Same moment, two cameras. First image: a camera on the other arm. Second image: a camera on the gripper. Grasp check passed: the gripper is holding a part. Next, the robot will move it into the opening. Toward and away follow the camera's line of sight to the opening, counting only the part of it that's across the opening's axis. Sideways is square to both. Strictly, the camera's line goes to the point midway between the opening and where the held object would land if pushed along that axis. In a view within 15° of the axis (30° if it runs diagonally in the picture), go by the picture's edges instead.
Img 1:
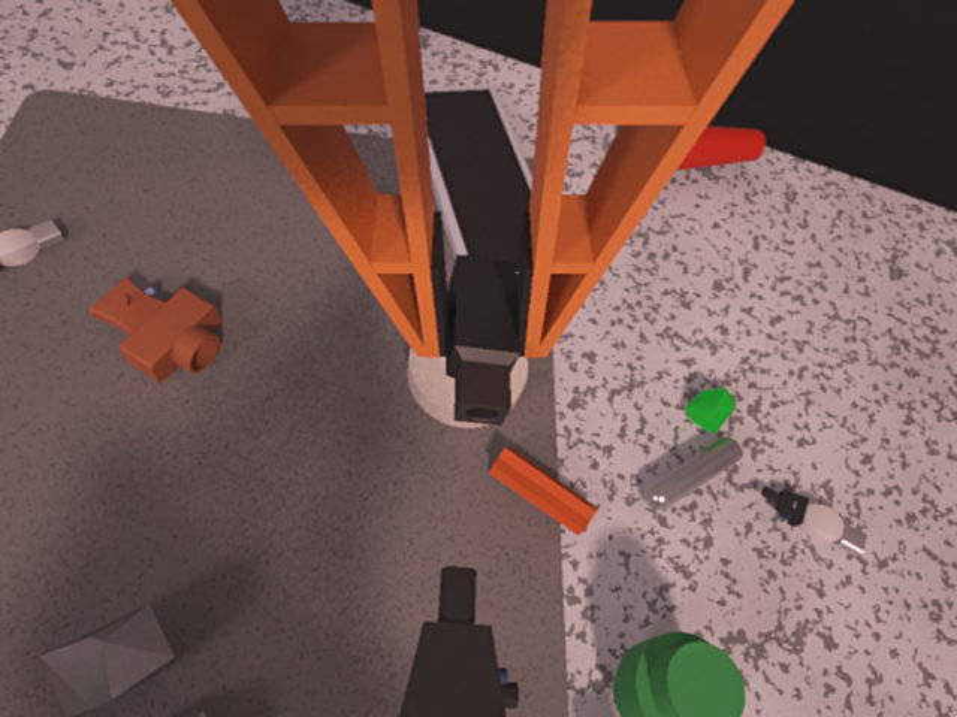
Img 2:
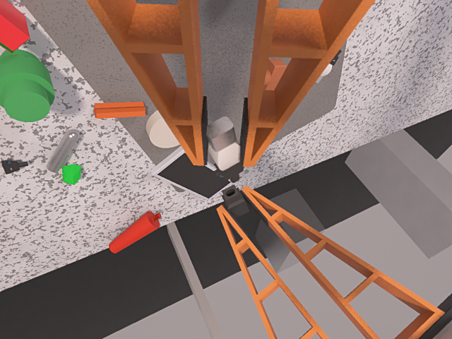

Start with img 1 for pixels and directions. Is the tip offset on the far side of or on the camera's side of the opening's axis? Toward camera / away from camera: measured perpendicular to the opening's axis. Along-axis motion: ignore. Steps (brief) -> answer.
Img 1: tip at [458, 569], opening at [482, 414]
Img 2: tip at [235, 179], opening at [230, 192]
Let g be the gap along the axis, d the offset away from img 1's camera, and s the offset to the right in img 1
s ≈ -3.4 mm
In img 1 it looks 20.8 mm out along the axis: 0.89 g + 0.46 d + 0.01 s = 20.8
In img 2 it looks 4.6 mm out along the axis: 0.4 g + 0.9 d - 0.19 s = 4.6
Solving: g = 27.4 mm, d = -7.8 mm
So: camera's side
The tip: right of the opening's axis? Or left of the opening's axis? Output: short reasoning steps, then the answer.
Tip at [458, 569], opening at [482, 414]
Gap along the axis ≈ 27.7 mm
Pushed straight in, it lands at [461, 391]
Its miss has a component of 20.8 px left
Scale that way ≈ 6.13 px/mm
Offset = 20.8 / 6.13 = 3.4 mm
So: left
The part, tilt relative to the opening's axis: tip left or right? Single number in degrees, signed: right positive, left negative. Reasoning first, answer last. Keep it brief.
Tip at [458, 569]
10 mm back along its center line: [454, 650]
If it were straight, that would be at [457, 650]
The difference has a component of 2.8 px left
At about 7.92 px/mm, that's 2.8 / 7.92 = 0.4 mm
Its back end leans asin(0.4 / 10) = 2° that way, so its tip points right
So: +2
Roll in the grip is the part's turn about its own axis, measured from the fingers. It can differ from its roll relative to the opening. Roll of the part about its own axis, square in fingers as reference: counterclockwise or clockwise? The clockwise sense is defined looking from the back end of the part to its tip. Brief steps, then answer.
Across its tip, its midline runs from [441, 568] to [476, 570]
Square in the fingers, that would run from [444, 566] to [473, 573]
So it's rolled about 30° counterclockwise
So: counterclockwise
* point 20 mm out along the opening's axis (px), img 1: [482, 531]
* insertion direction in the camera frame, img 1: [0.00, -0.84, 0.54]
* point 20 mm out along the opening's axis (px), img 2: [223, 178]
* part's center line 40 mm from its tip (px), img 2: [220, 134]
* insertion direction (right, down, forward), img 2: [0.19, 0.43, 0.88]
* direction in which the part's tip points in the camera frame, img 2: [0.15, 0.45, 0.88]
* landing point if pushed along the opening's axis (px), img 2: [243, 198]
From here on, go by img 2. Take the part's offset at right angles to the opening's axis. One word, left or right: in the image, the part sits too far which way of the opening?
right
